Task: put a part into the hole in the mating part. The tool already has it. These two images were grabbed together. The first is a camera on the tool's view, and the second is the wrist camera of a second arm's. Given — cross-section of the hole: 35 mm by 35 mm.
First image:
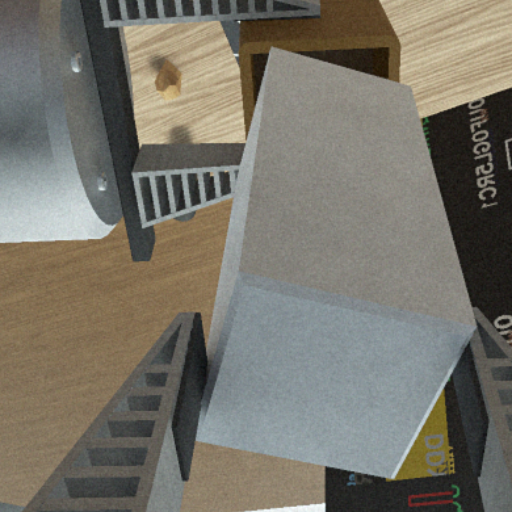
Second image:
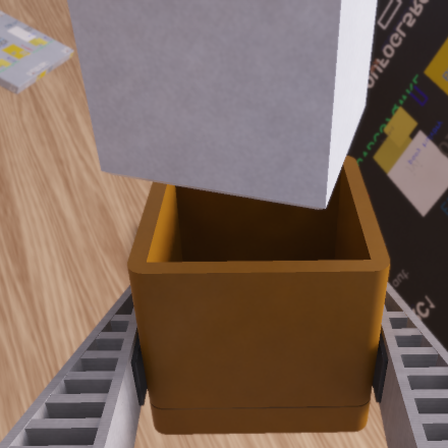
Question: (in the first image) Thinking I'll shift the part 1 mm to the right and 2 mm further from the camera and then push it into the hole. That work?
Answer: Not yet. Swing the part's back end 4° to the right, pivoting on its tip. Twist it 18° anticlockwise, as seen from its back end. Then make that move, and slide it straight in.
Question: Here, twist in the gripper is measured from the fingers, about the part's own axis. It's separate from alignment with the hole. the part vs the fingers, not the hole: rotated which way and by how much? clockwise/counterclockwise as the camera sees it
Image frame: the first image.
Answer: clockwise, 18°
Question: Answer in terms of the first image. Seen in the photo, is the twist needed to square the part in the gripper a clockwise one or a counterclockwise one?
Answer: It's a counterclockwise twist.
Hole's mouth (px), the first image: [321, 115]
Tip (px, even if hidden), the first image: [321, 129]
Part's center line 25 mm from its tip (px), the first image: [322, 177]
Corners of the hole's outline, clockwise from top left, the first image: [250, 53], [389, 47], [385, 170], [259, 177]
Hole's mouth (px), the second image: [258, 204]
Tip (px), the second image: [245, 141]
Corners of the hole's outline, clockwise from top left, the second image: [172, 162], [342, 160], [371, 259], [146, 262]
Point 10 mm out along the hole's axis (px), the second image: [257, 153]
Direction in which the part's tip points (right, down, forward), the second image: [0.00, 0.80, 0.60]
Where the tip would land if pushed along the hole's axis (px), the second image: [247, 207]
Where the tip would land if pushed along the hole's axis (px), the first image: [317, 108]
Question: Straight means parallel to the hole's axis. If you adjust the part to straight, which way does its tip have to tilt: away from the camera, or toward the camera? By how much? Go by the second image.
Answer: Toward the camera, 4 degrees
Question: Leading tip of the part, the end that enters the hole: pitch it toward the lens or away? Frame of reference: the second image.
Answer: Toward the lens
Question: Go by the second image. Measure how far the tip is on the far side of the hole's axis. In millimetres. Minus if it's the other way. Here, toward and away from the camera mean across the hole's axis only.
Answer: -1
